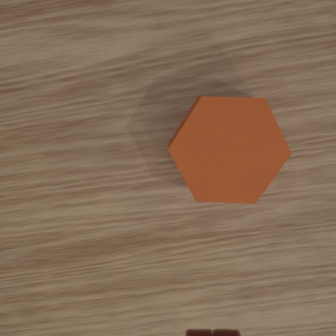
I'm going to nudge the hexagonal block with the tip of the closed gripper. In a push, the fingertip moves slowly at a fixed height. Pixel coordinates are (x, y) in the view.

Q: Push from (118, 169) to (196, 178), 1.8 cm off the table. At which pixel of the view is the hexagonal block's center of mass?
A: (225, 148)

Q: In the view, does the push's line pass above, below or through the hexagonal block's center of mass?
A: Below it

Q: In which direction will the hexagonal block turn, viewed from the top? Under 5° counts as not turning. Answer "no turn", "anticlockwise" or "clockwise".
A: anticlockwise
